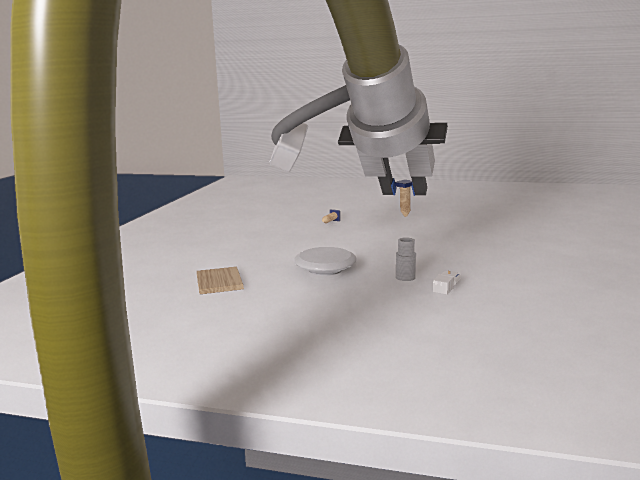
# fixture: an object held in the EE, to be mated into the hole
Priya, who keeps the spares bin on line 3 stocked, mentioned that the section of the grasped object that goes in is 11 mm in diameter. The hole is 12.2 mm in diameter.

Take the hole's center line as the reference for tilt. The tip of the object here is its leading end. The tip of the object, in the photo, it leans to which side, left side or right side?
right
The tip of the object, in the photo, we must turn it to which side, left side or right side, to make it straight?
left
